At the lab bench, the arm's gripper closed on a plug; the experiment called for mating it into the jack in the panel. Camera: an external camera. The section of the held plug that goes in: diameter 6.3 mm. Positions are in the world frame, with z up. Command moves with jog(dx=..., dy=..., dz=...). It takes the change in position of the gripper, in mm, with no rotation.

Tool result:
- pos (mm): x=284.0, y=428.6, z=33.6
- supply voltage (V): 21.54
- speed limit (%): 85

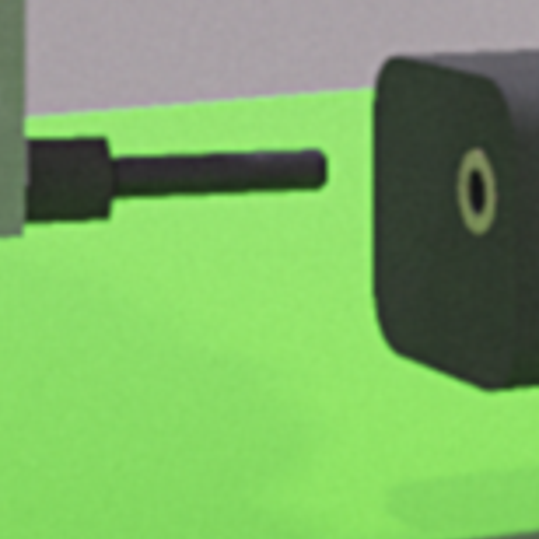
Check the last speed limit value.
85%
